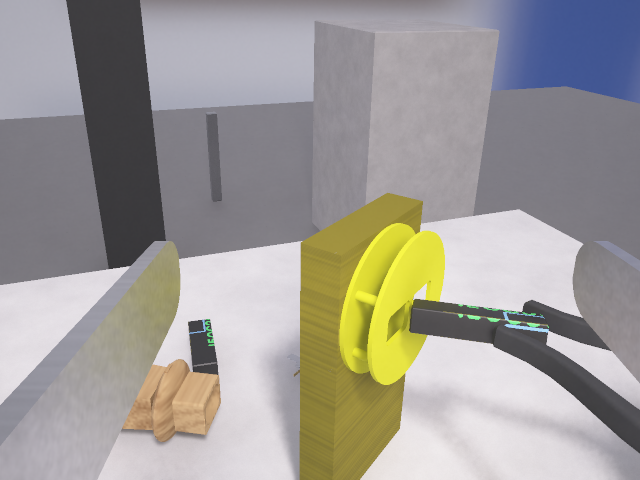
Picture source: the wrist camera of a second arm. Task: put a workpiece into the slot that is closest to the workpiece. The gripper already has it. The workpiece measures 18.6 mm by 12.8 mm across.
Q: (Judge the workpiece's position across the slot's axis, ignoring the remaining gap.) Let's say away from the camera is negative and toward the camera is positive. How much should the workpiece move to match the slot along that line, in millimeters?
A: +2.2 mm
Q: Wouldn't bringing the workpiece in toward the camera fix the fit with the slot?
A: Yes
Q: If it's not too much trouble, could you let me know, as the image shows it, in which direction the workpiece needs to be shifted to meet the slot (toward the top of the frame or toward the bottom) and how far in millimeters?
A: Toward the bottom of the frame, 6.0 mm
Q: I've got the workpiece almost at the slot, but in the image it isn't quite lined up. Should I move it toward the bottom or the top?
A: bottom
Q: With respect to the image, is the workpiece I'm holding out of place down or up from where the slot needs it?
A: up
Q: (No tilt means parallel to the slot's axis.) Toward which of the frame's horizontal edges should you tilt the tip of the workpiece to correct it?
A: Toward the top edge
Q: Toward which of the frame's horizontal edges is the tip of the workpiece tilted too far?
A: Toward the bottom edge
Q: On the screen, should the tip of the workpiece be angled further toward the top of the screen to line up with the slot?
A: Yes
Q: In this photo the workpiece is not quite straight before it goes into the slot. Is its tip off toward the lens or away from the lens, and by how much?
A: Toward the lens, 17°
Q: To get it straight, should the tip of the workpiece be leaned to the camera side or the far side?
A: Lean it 17° to the far side.
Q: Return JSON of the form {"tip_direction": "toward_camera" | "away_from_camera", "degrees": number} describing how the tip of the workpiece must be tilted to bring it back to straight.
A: {"tip_direction": "away_from_camera", "degrees": 17}
